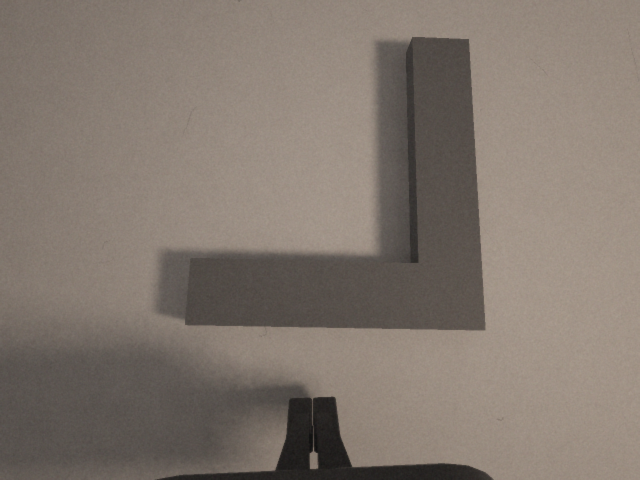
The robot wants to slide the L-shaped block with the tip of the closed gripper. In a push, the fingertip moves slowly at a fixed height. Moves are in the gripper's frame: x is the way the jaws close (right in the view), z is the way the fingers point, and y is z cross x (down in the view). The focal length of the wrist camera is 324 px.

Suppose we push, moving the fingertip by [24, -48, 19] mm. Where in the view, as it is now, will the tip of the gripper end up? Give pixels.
[364, 278]

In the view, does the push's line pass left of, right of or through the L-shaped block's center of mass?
Through it

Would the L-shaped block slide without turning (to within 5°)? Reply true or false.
true
